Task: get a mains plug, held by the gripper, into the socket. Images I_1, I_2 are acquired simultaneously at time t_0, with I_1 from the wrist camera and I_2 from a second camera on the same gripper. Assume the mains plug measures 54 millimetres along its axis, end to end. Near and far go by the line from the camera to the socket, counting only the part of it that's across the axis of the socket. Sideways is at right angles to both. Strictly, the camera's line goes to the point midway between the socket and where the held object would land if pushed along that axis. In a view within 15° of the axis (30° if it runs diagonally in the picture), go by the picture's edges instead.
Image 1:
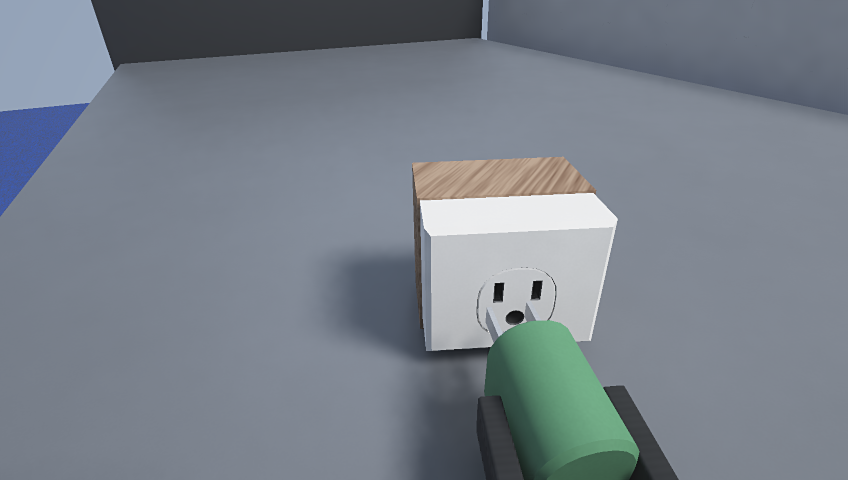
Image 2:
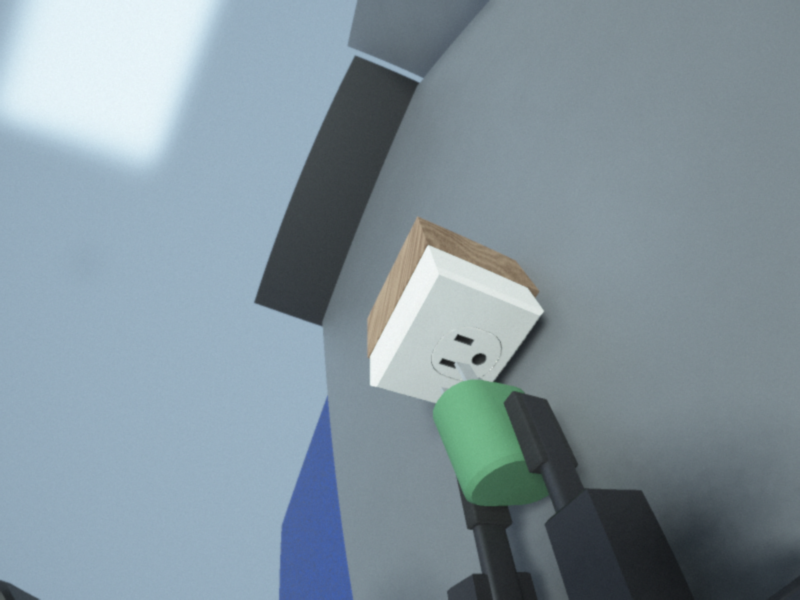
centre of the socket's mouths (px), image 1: x=516, y=304
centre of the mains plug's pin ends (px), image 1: x=506, y=322
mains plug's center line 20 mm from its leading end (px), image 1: x=528, y=373
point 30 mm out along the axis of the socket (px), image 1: x=542, y=370
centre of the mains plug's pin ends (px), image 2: x=465, y=379
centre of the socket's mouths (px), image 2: x=467, y=355
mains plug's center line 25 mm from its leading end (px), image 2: x=489, y=421
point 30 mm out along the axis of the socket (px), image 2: x=484, y=408
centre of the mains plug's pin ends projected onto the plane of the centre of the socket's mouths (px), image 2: x=460, y=365
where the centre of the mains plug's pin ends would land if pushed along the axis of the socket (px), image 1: x=500, y=305
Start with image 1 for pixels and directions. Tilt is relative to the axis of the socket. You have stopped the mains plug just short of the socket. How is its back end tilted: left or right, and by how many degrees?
Right, 3.7°
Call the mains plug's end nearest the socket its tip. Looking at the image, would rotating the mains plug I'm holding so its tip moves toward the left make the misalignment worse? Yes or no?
Yes
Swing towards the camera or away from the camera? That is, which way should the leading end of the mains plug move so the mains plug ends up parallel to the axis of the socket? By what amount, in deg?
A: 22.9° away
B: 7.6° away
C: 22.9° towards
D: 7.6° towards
B
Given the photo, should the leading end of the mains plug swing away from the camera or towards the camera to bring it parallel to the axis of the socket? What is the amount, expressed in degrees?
away, 7.6°
